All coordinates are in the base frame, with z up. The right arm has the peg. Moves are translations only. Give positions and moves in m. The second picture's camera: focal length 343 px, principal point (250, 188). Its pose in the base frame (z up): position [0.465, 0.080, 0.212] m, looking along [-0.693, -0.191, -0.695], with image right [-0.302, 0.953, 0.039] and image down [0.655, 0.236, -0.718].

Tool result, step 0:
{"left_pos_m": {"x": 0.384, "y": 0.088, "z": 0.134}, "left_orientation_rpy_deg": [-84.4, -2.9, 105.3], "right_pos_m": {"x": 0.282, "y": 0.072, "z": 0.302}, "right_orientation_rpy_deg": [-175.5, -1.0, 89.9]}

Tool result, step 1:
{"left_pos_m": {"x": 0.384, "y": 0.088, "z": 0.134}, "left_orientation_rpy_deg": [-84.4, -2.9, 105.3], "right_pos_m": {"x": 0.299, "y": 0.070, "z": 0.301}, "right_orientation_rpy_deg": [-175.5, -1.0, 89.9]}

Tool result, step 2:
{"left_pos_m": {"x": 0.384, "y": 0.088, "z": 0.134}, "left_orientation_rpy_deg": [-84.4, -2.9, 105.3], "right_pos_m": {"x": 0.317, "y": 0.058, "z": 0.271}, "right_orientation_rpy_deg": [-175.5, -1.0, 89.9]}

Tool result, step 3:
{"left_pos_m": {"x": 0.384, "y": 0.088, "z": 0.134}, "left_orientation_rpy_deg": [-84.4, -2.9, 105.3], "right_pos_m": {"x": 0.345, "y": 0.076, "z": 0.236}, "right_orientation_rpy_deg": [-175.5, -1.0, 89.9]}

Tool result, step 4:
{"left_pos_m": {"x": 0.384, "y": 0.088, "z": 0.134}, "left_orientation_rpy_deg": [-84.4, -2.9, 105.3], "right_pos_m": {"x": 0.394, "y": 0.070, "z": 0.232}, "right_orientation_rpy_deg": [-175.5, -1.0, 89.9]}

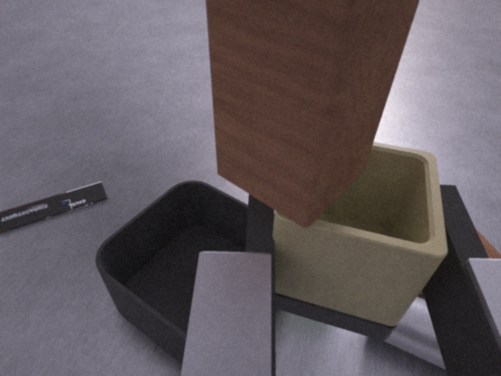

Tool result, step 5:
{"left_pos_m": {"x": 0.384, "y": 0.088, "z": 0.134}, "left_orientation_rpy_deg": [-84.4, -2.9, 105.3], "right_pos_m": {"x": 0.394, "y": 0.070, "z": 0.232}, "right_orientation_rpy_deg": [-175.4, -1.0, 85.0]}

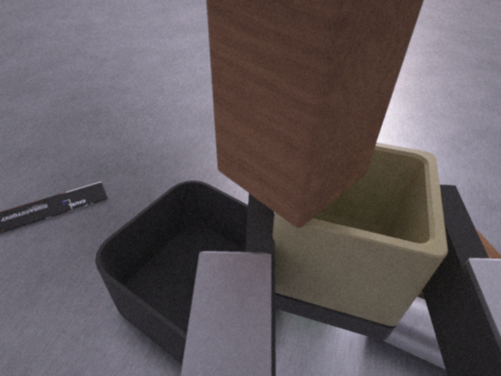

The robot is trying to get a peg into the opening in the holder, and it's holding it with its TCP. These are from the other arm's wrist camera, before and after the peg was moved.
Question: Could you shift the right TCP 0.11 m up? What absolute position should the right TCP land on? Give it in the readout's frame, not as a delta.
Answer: {"x": 0.394, "y": 0.070, "z": 0.342}
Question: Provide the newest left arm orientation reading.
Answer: [-84.4, -2.9, 105.3]
